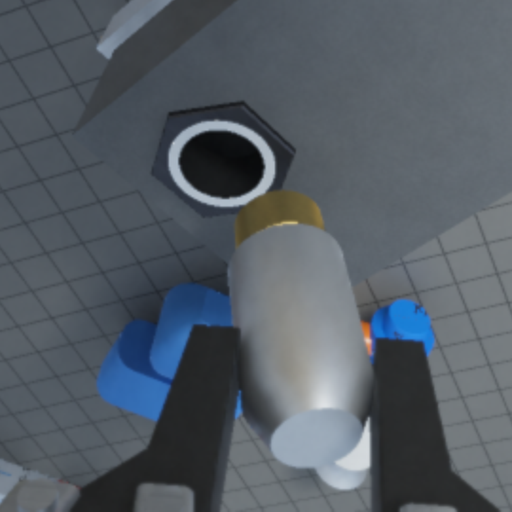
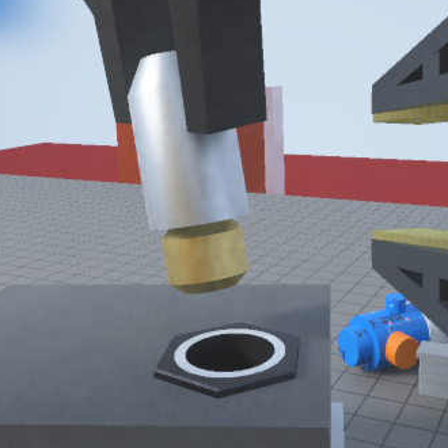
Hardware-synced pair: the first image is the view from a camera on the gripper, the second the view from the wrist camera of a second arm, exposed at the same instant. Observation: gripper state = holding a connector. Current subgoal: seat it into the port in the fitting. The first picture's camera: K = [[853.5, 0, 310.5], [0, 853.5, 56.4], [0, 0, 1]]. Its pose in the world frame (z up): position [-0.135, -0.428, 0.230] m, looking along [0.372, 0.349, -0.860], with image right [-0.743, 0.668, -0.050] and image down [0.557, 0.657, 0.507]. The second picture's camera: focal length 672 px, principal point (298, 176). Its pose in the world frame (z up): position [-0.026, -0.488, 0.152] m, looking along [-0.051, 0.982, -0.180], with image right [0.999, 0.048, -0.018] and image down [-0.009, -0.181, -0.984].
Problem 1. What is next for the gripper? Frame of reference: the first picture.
Tilt the connector's rear end 12° left, pivoting on its tip. Shift the connector 0.0123 m left and 0.0027 m towards the camera. Then slide it straight in.

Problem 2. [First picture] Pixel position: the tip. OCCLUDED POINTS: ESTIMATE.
(276, 215)

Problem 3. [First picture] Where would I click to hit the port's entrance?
(221, 164)

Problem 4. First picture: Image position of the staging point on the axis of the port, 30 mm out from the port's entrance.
(196, 274)

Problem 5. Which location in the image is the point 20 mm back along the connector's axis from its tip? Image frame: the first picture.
(290, 292)

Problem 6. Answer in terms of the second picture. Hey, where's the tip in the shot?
(210, 286)

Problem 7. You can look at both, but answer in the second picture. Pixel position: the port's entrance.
(230, 351)

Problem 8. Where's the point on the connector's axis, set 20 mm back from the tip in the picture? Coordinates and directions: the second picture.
(195, 192)

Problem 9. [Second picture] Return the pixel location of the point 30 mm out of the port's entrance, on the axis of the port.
(224, 200)

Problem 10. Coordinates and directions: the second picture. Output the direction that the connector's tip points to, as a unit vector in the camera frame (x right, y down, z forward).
[0.16, 0.99, 0.03]

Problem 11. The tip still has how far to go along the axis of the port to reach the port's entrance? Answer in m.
0.0091 m

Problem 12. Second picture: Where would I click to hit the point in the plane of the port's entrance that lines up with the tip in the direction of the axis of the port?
(212, 327)

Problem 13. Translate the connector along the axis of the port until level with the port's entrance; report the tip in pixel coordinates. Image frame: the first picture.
(280, 185)

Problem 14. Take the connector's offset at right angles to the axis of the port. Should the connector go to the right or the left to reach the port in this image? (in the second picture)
The right

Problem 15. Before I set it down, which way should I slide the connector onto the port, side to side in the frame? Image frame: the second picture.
Right

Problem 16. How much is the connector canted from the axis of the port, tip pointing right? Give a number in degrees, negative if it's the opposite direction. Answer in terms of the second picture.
7

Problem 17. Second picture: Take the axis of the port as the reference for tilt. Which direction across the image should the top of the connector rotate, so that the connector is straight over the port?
Right
